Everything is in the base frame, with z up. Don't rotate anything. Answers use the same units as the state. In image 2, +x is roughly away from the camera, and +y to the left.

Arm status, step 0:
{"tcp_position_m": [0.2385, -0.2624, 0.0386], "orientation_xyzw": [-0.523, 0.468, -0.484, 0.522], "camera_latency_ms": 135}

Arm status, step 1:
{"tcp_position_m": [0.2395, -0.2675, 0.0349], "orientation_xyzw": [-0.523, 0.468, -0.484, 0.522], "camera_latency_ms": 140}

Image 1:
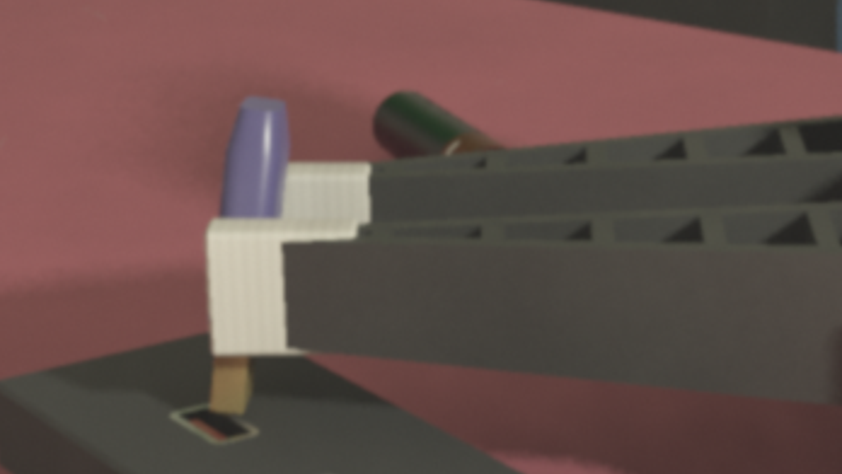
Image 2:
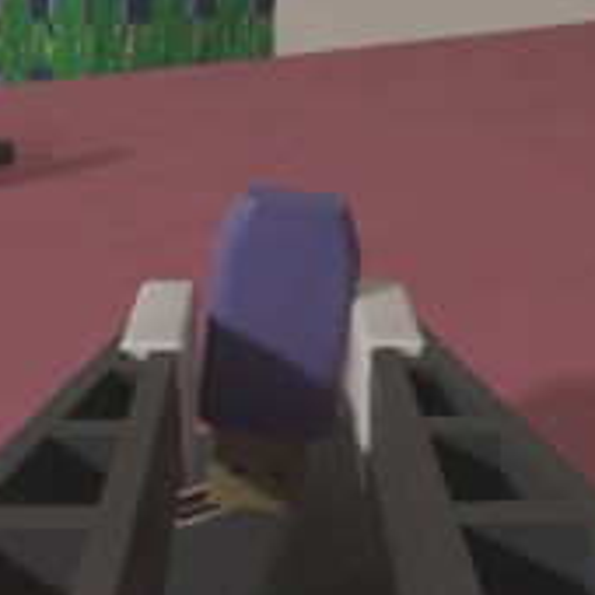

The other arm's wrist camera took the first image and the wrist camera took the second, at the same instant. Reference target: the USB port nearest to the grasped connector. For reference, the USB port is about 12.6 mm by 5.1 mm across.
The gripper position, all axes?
[0.2395, -0.2675, 0.0349]
